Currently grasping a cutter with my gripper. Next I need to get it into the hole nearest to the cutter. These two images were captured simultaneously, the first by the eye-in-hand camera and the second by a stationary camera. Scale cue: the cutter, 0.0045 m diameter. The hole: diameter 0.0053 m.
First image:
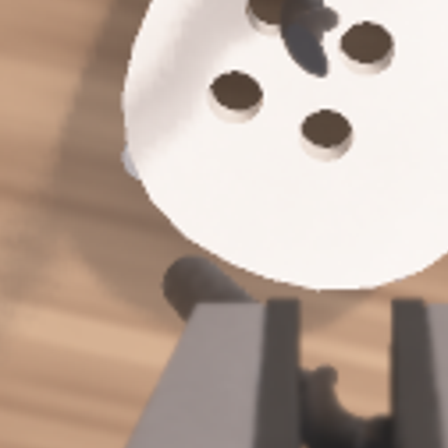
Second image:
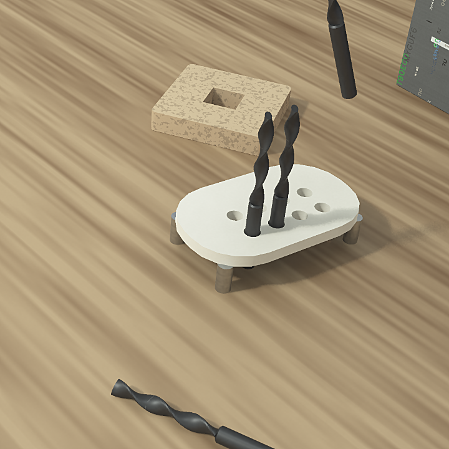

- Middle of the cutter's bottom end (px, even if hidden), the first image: (191, 283)
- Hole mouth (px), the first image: (235, 97)
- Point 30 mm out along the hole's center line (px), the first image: (215, 217)
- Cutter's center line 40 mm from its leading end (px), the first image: (313, 405)
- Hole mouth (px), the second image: (322, 207)
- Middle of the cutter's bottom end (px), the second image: (349, 95)
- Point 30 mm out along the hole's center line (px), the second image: (338, 127)
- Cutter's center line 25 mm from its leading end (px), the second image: (335, 21)
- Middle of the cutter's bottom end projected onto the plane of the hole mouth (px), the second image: (327, 207)
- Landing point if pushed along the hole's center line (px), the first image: (223, 107)
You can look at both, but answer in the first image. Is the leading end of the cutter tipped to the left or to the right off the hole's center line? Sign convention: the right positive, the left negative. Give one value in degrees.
-11.1
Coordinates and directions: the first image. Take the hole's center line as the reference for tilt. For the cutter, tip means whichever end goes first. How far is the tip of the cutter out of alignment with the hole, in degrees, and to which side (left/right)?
11.1 degrees, left
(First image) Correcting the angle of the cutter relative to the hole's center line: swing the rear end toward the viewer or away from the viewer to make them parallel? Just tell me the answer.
Away
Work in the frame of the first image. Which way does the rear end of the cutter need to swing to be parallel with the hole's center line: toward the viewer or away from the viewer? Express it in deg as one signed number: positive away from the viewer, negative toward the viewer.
17.0
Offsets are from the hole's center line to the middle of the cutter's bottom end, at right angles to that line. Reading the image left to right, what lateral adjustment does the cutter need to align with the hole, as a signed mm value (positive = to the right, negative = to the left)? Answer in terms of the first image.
+1.0 mm
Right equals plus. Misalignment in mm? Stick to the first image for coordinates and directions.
-1.0 mm
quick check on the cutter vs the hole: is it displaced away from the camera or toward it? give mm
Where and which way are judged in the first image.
away from the camera, 1.2 mm
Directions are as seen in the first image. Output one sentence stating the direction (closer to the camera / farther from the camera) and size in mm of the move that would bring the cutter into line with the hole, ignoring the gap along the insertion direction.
Move it 1.2 mm closer to the camera.
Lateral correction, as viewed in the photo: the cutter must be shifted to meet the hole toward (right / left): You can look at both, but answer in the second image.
Left
